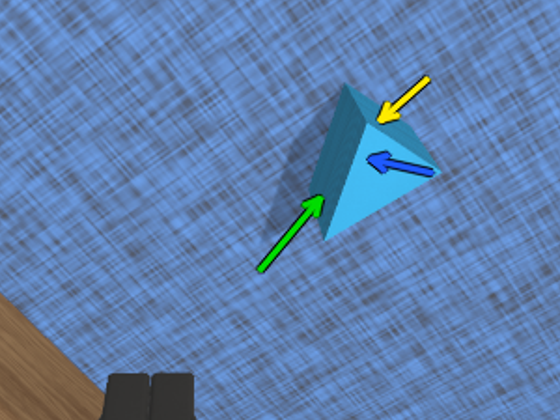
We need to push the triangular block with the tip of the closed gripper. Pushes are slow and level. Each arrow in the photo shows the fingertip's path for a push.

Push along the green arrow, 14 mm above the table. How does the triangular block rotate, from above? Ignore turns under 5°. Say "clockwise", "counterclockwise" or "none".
none
